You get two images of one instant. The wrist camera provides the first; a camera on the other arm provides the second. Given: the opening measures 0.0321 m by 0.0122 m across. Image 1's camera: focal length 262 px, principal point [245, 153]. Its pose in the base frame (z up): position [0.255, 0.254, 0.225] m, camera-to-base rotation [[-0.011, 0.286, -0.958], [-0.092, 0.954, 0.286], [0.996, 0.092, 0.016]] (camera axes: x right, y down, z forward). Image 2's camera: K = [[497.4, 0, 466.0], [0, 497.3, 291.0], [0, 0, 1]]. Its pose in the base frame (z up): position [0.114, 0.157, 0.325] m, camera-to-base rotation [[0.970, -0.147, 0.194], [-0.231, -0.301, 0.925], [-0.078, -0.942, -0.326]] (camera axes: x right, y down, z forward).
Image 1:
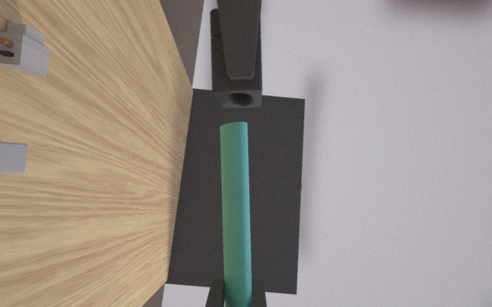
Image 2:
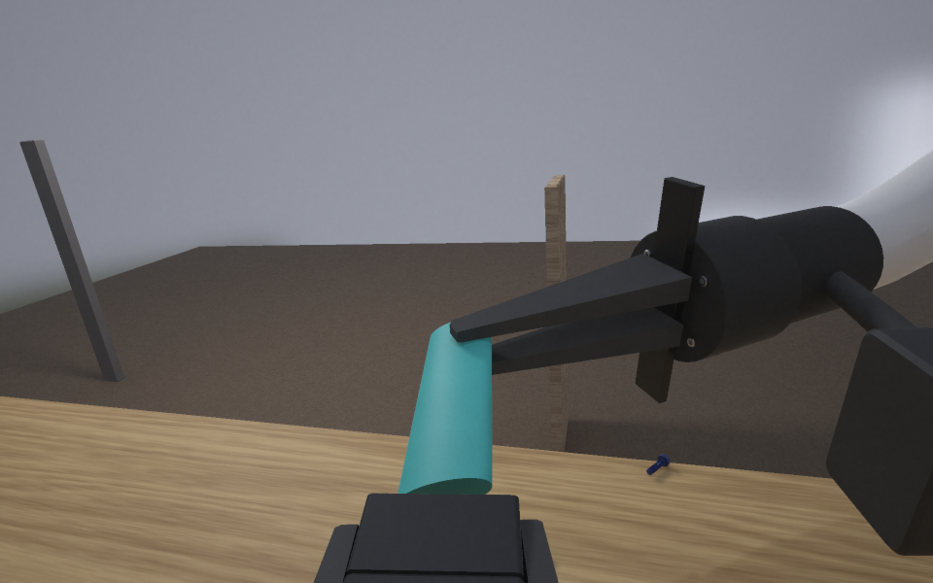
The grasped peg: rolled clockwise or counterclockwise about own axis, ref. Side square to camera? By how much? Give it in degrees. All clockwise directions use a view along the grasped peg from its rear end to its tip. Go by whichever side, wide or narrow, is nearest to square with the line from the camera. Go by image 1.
clockwise, 13.8°
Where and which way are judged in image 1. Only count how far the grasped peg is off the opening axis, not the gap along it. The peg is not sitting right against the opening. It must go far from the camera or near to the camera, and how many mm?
Near to the camera, by 1.8 mm.
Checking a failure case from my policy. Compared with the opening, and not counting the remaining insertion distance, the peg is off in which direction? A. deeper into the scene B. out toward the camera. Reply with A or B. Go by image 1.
A
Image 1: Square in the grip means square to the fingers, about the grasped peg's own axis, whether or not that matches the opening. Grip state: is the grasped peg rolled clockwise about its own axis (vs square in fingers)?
yes
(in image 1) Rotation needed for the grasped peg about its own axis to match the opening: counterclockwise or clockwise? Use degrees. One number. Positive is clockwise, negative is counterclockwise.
-18.6
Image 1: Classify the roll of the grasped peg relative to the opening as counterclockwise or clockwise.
clockwise
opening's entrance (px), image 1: [239, 100]
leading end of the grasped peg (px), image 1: [232, 125]
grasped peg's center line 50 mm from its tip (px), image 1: [235, 226]
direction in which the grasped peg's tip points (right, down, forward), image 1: [-0.03, -1.00, -0.01]
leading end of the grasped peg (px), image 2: [443, 495]
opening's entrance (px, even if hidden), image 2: [444, 520]
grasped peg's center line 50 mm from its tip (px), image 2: [454, 392]
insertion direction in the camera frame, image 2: [-0.04, 0.44, -0.90]
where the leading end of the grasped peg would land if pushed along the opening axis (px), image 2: [439, 529]
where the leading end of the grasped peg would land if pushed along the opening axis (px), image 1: [232, 101]
